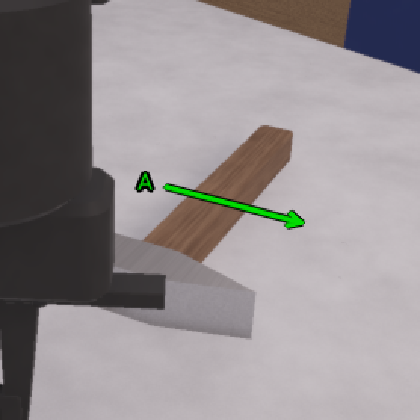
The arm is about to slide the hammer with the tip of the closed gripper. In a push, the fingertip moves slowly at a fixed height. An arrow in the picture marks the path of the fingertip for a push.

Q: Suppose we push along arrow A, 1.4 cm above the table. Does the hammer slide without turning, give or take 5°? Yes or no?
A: No
